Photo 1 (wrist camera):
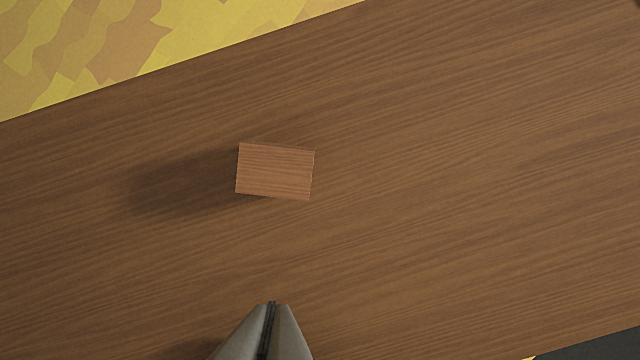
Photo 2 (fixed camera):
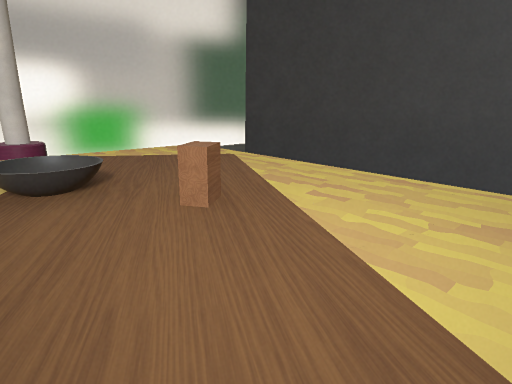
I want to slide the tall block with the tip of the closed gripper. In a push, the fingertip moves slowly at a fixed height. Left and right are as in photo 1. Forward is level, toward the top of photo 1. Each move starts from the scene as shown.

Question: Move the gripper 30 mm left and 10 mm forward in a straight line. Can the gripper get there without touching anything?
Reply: Yes

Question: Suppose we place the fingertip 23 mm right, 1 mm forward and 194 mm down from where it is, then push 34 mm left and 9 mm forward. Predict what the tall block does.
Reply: It slides, and turns clockwise by about 45° (seen from above).

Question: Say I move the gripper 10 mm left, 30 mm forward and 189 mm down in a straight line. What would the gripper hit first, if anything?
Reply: The tall block

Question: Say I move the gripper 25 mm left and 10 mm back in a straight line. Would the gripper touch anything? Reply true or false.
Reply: false
